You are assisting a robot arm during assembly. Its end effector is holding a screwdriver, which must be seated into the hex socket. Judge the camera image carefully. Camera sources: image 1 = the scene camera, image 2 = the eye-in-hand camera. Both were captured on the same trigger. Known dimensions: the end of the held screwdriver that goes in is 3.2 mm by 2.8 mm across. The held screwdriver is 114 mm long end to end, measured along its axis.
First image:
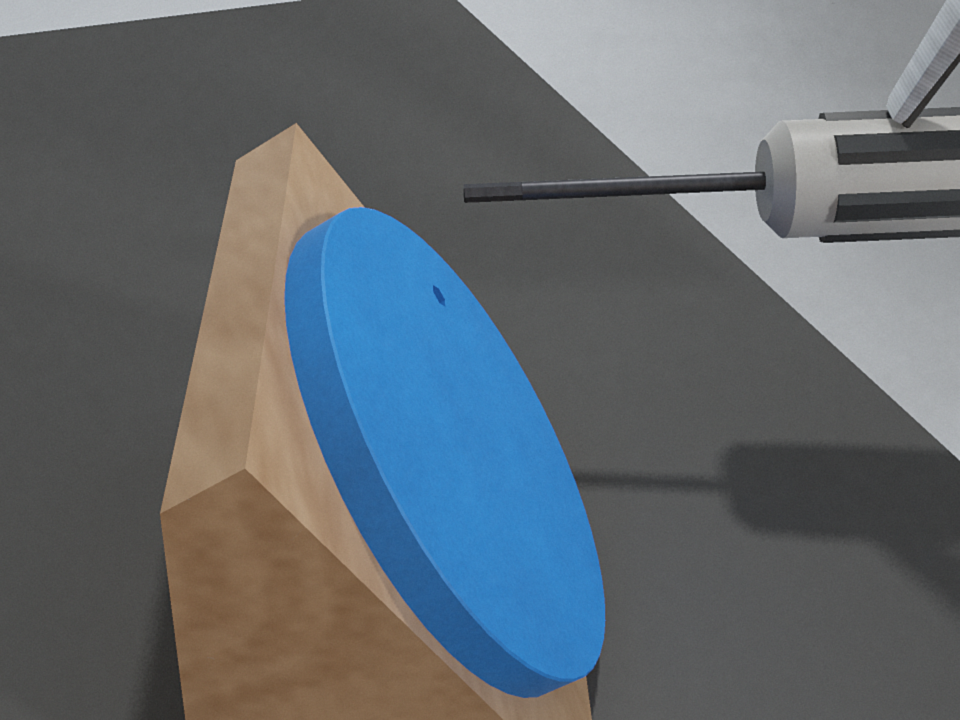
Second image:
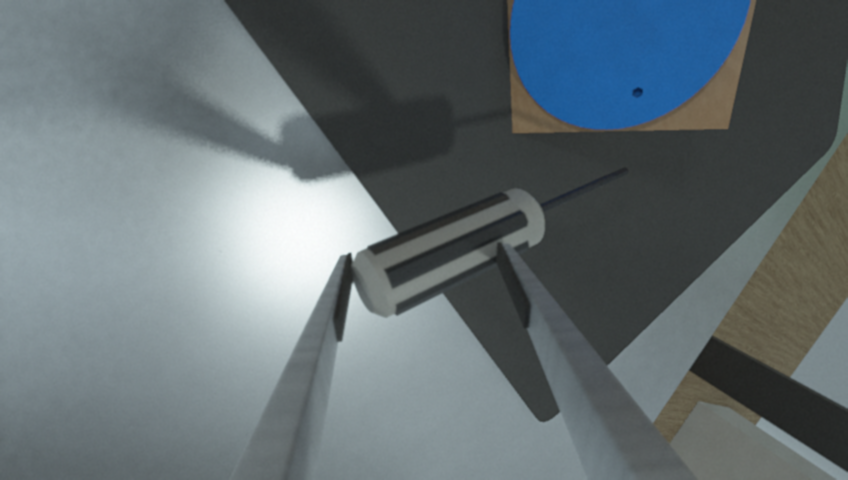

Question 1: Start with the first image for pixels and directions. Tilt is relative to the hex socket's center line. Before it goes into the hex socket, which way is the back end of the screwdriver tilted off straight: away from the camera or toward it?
The back end is tilted 16° away from the camera.
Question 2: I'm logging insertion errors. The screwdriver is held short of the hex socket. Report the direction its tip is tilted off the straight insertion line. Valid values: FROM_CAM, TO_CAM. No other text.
TO_CAM
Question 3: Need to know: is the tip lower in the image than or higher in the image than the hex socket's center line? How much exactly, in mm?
higher, 12.5 mm
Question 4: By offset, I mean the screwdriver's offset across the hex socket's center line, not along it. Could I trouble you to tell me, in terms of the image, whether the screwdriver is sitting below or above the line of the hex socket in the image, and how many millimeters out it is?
Above, 12.5 mm
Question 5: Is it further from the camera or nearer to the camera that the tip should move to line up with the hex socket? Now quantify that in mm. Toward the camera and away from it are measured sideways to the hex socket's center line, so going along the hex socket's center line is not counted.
nearer, 25.3 mm
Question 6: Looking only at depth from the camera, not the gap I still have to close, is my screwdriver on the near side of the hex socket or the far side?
It's on the far side.
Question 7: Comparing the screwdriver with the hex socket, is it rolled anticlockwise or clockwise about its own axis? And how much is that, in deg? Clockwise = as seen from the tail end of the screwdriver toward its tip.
clockwise, 6°
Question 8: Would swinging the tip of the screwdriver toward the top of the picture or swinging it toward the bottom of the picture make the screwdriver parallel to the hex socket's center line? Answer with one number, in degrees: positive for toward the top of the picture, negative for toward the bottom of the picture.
-27
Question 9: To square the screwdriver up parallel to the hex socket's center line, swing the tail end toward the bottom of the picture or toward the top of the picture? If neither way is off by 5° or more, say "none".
up
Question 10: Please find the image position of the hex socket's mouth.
(439, 295)
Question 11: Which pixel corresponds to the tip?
(463, 193)
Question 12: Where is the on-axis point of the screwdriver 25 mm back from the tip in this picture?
(609, 187)
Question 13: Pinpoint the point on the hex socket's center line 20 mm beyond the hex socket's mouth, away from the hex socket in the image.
(550, 234)
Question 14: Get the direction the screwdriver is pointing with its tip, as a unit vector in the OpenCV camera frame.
[-1.00, 0.04, -0.01]
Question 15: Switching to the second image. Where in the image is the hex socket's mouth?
(637, 92)
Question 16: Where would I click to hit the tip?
(625, 170)
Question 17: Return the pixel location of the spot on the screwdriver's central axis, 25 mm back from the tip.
(582, 190)
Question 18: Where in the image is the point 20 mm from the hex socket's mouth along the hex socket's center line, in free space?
(634, 104)
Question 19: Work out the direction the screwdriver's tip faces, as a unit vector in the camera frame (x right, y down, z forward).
[0.84, -0.36, 0.40]
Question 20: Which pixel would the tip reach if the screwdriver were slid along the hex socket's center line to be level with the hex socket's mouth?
(626, 166)
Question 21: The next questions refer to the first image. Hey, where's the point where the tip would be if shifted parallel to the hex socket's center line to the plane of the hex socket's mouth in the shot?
(440, 207)
